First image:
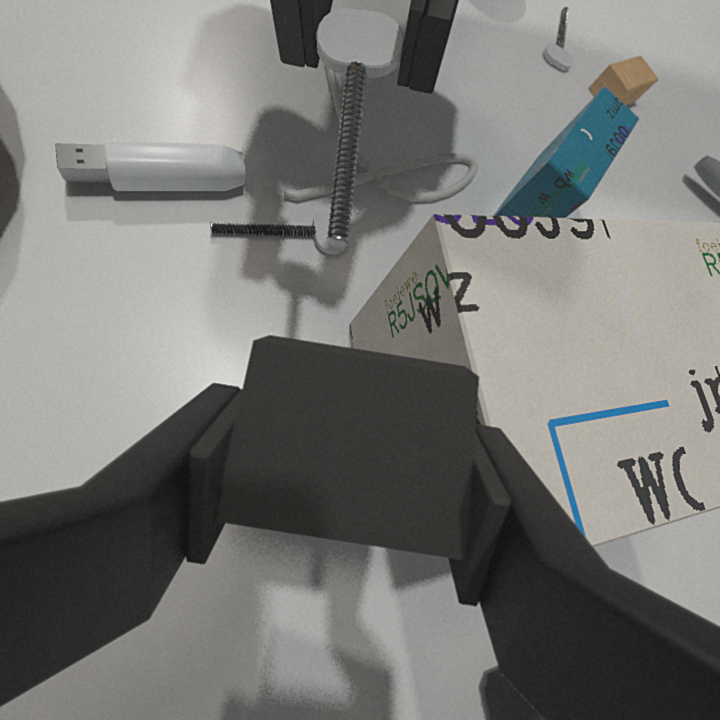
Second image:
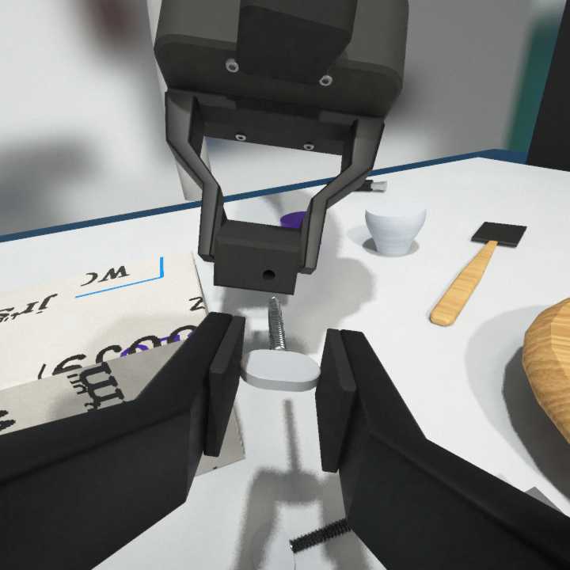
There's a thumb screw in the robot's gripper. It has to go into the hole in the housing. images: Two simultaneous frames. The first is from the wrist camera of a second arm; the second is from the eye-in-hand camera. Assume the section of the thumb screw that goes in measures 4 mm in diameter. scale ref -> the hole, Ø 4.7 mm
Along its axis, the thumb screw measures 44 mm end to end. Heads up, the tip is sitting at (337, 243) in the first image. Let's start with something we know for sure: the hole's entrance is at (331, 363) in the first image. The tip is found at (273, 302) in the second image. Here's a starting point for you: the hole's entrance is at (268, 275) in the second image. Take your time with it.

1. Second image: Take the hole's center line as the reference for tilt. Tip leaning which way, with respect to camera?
Away from the camera.

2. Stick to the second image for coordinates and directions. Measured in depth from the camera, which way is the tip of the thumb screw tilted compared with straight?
Away from the camera

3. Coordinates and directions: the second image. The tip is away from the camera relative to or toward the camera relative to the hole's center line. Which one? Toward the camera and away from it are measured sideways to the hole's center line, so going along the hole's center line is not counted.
toward

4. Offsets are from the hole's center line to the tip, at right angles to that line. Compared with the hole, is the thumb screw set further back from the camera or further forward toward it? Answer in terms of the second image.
Further forward

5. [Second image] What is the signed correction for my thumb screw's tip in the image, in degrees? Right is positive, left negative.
3°

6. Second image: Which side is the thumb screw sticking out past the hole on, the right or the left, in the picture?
right

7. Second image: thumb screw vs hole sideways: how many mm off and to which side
3 mm, right

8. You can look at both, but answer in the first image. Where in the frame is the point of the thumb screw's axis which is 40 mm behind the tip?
(360, 35)

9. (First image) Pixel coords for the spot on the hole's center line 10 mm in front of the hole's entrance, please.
(341, 308)

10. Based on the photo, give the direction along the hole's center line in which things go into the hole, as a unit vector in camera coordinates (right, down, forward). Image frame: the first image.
[-0.15, 0.96, -0.25]

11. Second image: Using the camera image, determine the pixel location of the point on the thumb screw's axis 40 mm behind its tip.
(280, 372)

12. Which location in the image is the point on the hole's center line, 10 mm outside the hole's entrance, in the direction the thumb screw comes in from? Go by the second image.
(267, 287)

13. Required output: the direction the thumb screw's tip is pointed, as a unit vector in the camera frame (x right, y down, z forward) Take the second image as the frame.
[-0.05, -0.31, 0.95]

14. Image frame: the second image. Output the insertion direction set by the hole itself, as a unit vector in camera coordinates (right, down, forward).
[0.02, -0.46, 0.89]

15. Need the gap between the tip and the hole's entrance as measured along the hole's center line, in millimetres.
22 mm

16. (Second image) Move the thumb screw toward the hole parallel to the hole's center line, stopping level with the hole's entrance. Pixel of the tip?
(276, 274)

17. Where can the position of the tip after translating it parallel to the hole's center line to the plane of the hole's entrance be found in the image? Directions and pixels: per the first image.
(315, 360)
